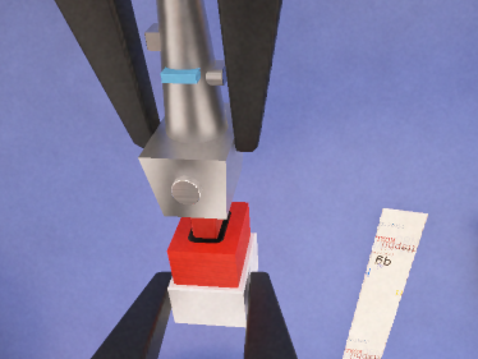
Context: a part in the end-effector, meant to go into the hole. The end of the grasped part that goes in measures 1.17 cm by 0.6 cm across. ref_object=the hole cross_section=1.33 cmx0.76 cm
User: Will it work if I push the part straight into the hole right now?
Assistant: Yes. It's lined up and straight, so push it straight in.

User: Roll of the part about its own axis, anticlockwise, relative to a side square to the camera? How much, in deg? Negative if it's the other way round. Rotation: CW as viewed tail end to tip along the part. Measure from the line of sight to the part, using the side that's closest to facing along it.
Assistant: -16

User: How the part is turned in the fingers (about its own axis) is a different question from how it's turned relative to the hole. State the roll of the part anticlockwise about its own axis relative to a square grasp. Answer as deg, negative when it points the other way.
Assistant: 0
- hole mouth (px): [210, 225]
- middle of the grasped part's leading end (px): [210, 224]
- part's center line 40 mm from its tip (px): [187, 53]
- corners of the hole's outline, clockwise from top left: [200, 209], [229, 210], [220, 242], [189, 240]
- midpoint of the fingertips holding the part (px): [198, 143]
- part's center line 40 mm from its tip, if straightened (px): [187, 53]
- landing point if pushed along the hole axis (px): [210, 225]
